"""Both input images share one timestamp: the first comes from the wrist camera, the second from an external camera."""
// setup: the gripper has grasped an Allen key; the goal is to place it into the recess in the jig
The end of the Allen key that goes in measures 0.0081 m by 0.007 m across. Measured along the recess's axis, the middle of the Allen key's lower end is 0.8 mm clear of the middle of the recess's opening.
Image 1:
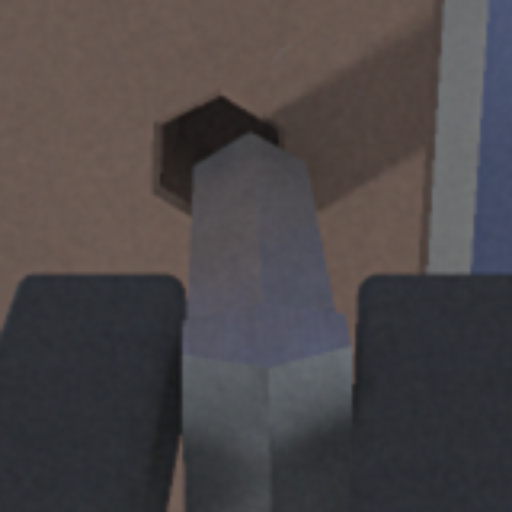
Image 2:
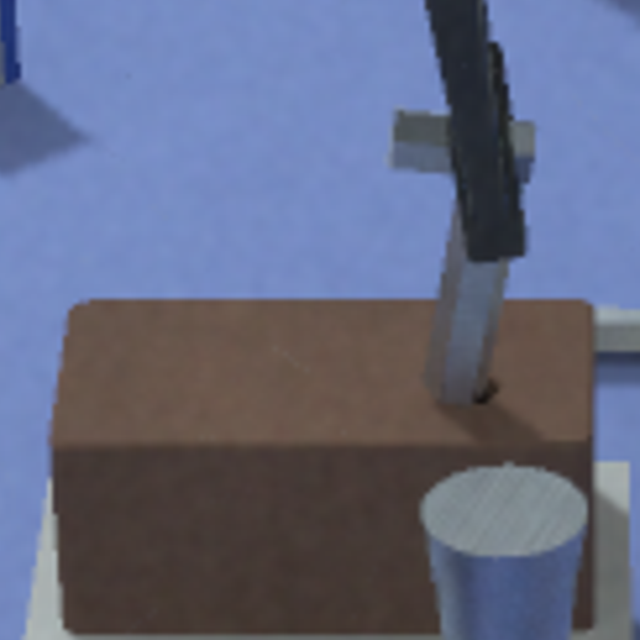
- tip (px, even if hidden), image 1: (250,193)
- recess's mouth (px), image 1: (218,161)
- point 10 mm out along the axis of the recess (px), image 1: (199,231)
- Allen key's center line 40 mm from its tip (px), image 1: (268,454)
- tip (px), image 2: (453,389)
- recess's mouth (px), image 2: (467,385)
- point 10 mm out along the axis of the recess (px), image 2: (466,317)
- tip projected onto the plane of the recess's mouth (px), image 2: (453,394)
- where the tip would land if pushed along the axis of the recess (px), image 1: (251,188)
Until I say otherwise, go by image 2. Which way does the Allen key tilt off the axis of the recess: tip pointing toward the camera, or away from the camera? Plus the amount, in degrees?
away, 6°
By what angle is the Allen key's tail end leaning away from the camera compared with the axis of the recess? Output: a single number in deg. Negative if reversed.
-6
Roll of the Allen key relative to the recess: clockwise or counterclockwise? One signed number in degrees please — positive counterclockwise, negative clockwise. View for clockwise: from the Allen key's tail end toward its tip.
3
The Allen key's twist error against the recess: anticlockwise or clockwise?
The twist error is anticlockwise.
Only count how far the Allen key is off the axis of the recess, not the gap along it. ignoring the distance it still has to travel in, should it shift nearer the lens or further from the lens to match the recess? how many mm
further from the lens, 2.1 mm
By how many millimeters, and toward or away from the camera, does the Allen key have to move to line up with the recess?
2.1 mm away from the camera.
